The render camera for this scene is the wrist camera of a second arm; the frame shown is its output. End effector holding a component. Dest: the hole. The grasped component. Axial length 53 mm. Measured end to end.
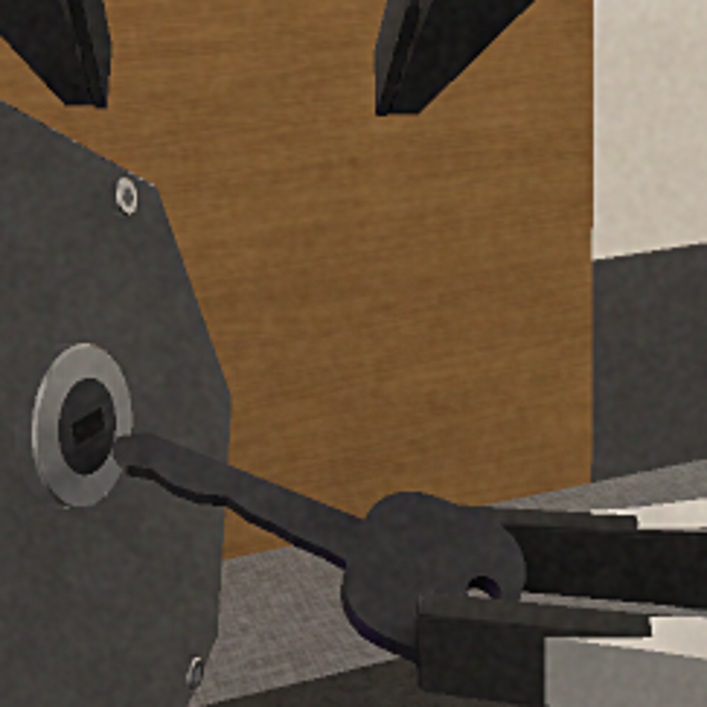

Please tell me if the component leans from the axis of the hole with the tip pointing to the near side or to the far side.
Near side

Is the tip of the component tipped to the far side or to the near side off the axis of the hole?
Near side

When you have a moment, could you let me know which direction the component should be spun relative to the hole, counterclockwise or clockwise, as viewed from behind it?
Clockwise

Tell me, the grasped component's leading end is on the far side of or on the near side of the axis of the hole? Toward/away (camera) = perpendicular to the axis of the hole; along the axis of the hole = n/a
Far side

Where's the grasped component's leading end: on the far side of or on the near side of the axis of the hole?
Far side

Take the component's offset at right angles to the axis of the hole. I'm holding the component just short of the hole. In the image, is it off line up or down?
down

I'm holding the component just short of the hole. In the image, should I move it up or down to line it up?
up

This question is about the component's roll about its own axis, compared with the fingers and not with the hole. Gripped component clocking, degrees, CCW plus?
+30.1°

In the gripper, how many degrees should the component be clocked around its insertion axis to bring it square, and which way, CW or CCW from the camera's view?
30.1° CW

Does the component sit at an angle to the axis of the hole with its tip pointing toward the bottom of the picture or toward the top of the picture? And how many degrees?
17.5 deg up
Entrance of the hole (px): (88,426)
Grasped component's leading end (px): (115,447)
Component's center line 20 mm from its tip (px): (254,505)
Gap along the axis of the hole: 1.2 mm
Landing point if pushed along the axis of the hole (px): (108,446)
